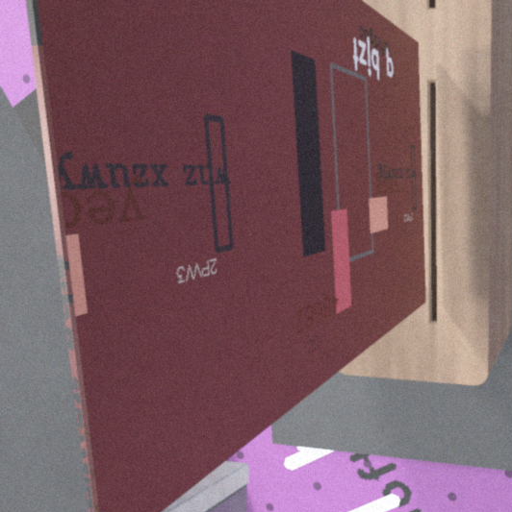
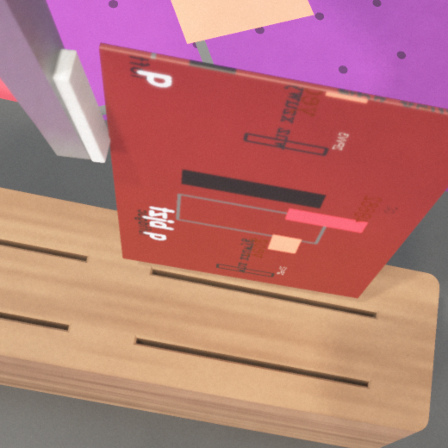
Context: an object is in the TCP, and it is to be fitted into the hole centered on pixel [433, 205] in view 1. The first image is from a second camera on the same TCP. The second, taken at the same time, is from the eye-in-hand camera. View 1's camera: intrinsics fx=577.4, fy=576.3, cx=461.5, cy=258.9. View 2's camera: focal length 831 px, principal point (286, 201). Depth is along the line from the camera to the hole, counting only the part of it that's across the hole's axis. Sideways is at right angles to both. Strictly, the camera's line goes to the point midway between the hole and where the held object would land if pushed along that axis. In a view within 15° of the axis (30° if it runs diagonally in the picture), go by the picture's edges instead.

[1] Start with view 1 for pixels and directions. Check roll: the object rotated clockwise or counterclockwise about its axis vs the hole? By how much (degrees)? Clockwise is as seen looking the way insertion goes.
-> Counterclockwise, 1°
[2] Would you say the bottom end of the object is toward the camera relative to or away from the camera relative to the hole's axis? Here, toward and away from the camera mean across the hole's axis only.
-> Toward
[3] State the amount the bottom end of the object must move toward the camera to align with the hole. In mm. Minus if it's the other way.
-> -0.8
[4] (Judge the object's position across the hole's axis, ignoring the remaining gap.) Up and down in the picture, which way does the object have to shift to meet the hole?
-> Down
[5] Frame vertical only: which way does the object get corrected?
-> Toward the bottom
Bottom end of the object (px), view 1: (420, 176)
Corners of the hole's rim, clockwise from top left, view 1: (429, 86), (435, 86), (436, 317), (431, 317)
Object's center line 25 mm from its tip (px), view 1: (378, 177)
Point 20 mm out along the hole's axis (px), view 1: (405, 212)
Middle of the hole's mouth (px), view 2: (265, 292)
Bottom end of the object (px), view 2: (241, 277)
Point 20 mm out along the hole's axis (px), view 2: (277, 267)
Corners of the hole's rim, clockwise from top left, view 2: (157, 269), (372, 311), (372, 316), (156, 274)
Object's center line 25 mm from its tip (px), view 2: (253, 239)
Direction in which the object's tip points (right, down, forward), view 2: [-0.14, 0.38, 0.91]
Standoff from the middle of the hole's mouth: 9.0 mm
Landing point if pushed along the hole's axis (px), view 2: (237, 288)
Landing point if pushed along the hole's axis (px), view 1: (431, 175)
